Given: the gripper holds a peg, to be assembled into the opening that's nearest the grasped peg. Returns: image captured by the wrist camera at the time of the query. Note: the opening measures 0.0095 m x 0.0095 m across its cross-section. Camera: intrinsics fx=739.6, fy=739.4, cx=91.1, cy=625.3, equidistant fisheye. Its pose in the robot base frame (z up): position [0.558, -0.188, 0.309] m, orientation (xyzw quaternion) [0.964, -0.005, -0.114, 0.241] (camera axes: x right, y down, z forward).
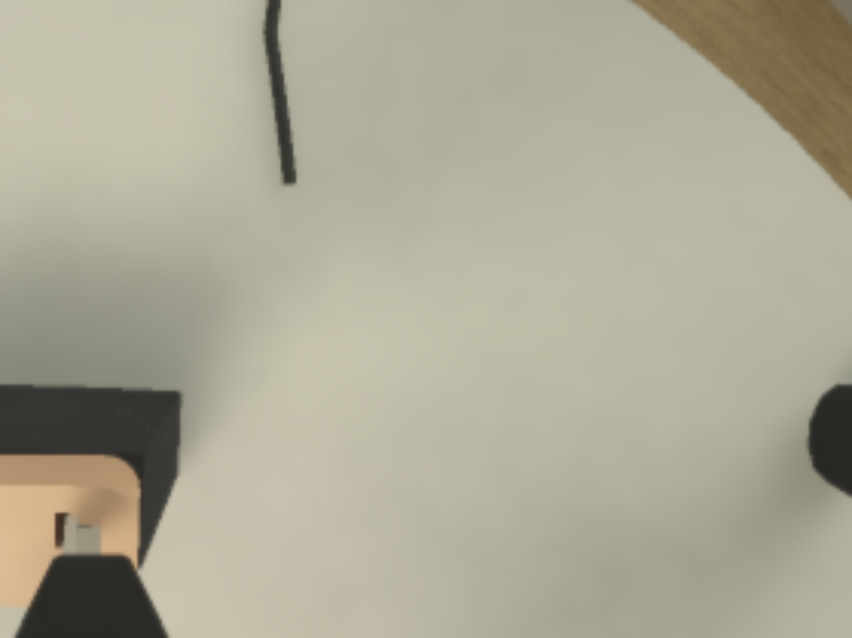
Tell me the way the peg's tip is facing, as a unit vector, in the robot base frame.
[-0.22, 0.02, -0.98]
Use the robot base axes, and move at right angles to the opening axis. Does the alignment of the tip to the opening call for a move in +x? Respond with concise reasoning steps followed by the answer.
Move right ≈ -2.6 mm, along [0.95, -0.30, -0.14]
Move away from the camera ≈ 0.6 mm, along [-0.29, -0.96, 0.03]
x: -2.6 × 0.95 + 0.6 × -0.29 = -2.6 mm
So: No
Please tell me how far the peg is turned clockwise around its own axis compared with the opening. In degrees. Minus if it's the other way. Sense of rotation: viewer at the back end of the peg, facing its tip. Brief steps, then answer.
Across its tip, its midline runs from [66, 531] to [100, 531]
Matched to the opening, that would run from [66, 531] to [100, 531]
So it's rolled about 0°
So: 0
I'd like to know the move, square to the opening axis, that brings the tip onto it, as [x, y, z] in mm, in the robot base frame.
[-2.6, 0.2, 0.4]
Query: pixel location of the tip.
[83, 531]
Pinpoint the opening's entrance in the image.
[73, 530]
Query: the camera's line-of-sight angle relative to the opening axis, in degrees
22
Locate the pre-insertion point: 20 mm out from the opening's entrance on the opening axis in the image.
[64, 561]
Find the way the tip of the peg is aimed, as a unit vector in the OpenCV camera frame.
[0.00, -0.48, 0.88]
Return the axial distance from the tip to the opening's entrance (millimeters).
0.5
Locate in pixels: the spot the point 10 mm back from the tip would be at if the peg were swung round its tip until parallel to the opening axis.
[79, 546]
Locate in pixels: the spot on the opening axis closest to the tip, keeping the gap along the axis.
[72, 531]
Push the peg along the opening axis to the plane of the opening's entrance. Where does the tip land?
[83, 531]
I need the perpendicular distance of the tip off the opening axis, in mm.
2.6
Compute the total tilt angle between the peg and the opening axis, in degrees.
4
